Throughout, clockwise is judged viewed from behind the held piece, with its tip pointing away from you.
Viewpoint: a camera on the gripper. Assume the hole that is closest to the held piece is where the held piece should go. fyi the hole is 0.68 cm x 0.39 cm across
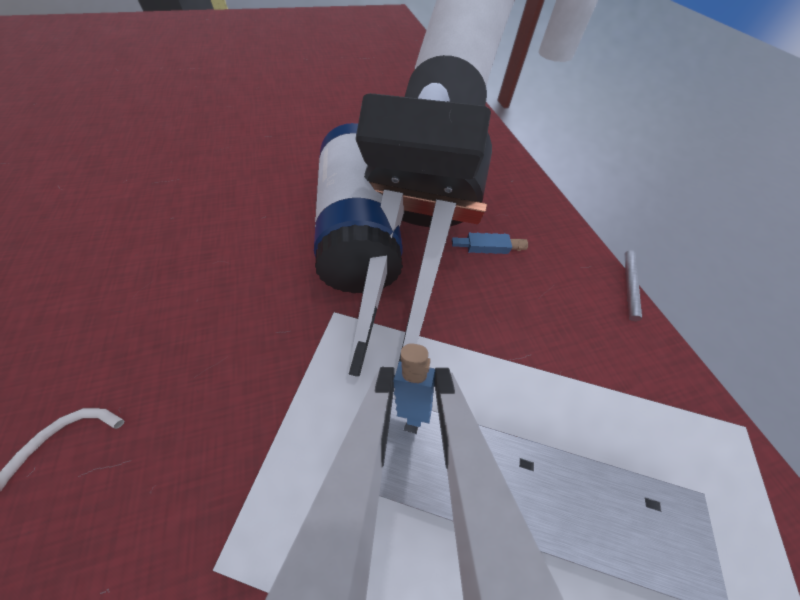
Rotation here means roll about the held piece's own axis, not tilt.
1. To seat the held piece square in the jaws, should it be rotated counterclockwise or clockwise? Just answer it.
Counterclockwise
